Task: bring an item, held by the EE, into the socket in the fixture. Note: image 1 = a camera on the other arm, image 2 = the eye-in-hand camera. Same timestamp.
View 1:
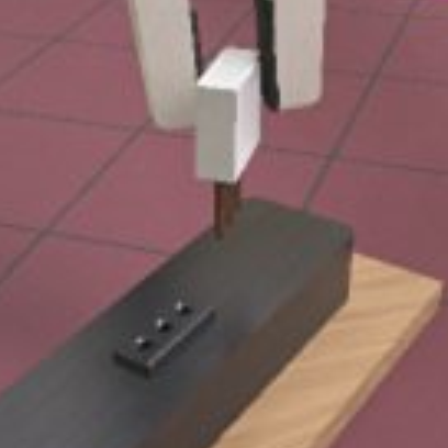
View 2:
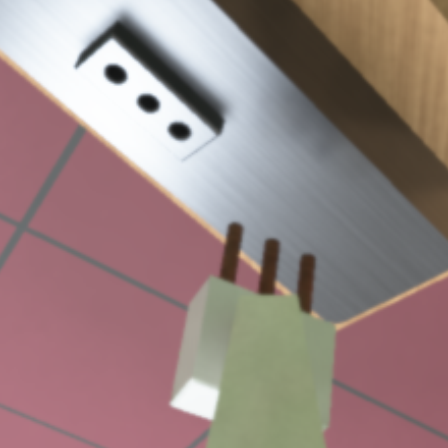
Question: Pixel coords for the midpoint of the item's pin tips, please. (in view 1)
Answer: (227, 222)
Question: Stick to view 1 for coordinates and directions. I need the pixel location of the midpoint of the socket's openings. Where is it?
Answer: (164, 326)
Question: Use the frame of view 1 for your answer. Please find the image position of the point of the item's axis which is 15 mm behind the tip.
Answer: (229, 135)
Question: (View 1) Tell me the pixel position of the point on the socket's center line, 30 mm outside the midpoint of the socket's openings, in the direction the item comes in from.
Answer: (145, 147)
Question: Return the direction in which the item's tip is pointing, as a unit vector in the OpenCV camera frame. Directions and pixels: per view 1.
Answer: [-0.04, 0.75, 0.67]
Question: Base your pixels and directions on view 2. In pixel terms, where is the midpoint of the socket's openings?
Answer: (148, 103)
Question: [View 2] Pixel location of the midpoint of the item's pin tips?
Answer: (272, 243)
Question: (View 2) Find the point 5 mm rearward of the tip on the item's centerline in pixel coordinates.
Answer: (268, 273)
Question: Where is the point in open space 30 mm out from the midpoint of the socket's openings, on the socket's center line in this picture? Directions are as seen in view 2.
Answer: (83, 286)
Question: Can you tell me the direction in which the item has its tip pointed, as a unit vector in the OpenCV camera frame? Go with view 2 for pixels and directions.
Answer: [0.07, -0.79, 0.61]
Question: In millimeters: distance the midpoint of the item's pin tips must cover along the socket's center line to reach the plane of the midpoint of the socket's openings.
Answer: 7 mm
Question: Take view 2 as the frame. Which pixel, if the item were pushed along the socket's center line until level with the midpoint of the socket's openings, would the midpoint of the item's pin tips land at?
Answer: (279, 204)
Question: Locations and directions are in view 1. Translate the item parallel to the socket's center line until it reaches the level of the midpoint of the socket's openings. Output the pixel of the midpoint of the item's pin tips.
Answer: (229, 258)
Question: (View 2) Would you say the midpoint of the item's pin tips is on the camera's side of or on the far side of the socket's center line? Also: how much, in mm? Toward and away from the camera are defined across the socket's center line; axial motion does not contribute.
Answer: 10 mm to the far side
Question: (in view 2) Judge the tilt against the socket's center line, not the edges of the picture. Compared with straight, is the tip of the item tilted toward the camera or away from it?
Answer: The tip is tilted 3° toward the camera.
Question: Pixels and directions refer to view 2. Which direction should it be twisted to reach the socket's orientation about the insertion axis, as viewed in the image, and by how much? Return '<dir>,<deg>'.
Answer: clockwise,19
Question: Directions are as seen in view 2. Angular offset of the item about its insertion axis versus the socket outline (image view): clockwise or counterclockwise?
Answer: counterclockwise
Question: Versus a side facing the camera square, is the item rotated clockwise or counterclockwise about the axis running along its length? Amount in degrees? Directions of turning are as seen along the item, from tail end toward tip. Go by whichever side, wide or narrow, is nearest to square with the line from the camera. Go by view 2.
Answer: 22° clockwise
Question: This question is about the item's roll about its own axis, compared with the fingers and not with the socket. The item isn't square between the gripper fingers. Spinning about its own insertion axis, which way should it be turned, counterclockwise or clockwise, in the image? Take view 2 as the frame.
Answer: counterclockwise
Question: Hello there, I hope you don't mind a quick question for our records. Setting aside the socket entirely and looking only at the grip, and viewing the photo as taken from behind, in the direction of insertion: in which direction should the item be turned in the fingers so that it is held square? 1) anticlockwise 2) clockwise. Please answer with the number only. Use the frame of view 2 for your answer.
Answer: 1
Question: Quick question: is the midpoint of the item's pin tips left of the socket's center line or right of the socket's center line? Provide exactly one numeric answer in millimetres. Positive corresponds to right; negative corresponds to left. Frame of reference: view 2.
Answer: 19
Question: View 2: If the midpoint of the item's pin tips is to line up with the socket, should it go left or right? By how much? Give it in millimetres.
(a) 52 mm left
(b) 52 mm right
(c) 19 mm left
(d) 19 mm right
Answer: c
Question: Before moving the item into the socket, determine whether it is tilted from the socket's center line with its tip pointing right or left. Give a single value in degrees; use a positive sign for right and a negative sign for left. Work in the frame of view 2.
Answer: -2
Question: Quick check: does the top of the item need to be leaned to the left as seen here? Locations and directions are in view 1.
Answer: Yes.
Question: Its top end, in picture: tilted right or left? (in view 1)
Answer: right
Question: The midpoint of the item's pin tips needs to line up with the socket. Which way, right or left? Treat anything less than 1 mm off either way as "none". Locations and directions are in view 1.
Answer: left
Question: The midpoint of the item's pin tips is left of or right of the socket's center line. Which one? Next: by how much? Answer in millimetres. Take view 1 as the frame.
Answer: 11 mm right
